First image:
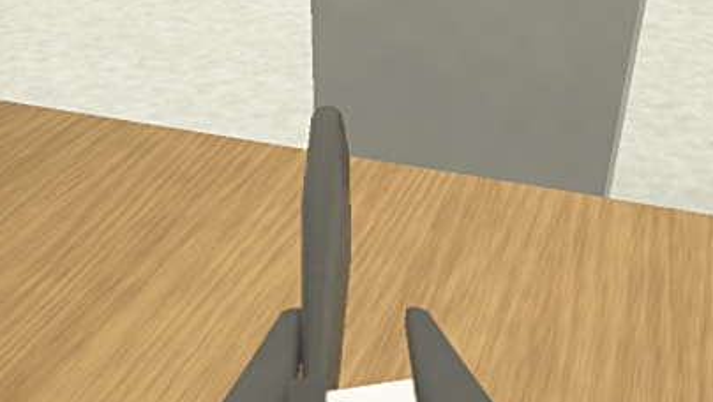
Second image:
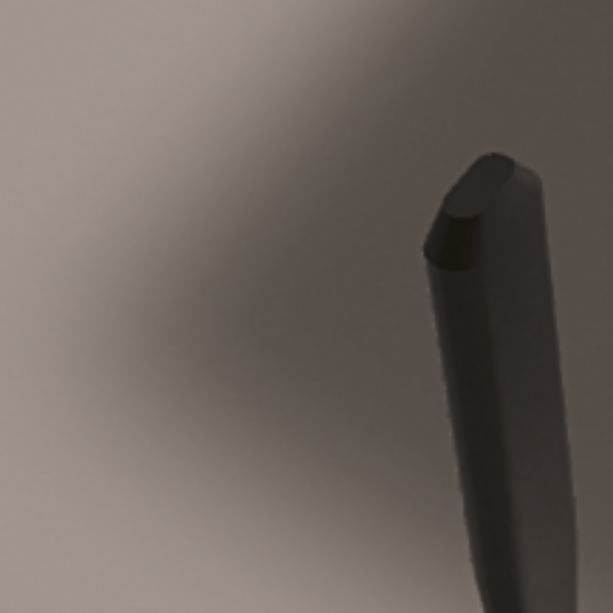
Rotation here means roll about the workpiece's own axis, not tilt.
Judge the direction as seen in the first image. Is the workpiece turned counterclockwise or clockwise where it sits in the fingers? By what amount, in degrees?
Counterclockwise, 9.9 degrees
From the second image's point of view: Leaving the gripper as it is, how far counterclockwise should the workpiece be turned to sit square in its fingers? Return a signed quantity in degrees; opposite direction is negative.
9.9
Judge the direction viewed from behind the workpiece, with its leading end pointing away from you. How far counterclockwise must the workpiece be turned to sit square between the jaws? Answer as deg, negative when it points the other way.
-9.9
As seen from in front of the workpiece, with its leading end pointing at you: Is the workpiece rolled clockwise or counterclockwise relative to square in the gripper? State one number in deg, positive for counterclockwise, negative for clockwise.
-9.9
